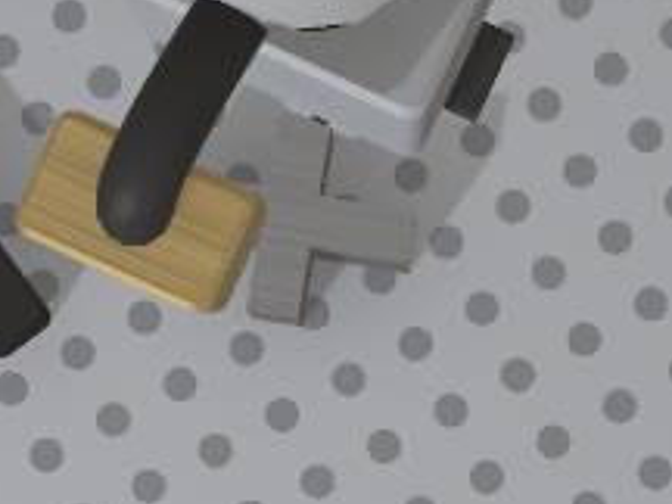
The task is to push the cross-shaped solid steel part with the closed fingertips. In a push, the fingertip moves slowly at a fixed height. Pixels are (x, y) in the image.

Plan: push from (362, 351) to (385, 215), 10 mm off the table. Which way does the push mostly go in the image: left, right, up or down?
up

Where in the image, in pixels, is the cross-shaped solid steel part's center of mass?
(291, 223)

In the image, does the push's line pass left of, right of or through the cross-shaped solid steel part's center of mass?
Right of it

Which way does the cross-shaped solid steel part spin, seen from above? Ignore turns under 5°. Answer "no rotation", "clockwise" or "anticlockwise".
anticlockwise
